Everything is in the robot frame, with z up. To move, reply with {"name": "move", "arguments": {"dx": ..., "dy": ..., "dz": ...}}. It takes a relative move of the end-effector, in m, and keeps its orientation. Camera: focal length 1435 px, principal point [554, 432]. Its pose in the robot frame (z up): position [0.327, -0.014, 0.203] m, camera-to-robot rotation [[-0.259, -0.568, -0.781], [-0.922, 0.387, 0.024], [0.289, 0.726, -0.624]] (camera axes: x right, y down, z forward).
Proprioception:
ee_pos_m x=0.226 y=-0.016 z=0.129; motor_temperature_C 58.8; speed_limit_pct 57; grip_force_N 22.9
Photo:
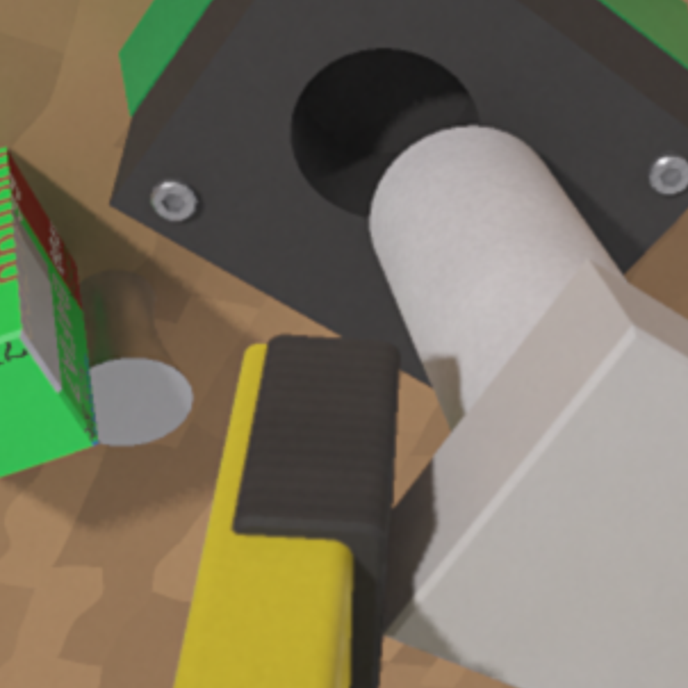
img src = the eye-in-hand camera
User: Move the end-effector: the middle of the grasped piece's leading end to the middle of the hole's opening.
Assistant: {"name": "move", "arguments": {"dx": 0.007, "dy": 0.005, "dz": -0.008}}
